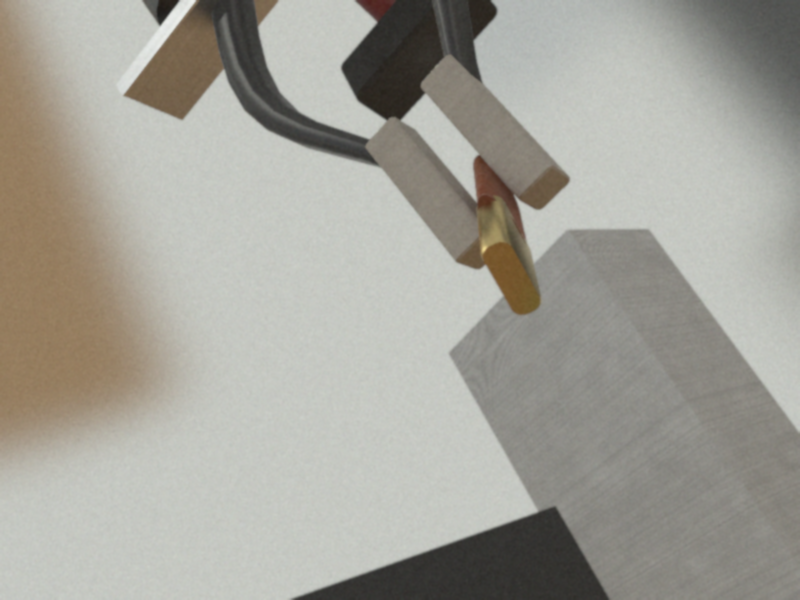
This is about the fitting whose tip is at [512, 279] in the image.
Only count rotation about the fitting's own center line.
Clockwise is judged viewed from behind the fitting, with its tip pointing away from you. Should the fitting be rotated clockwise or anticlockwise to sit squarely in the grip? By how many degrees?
Clockwise, 18°
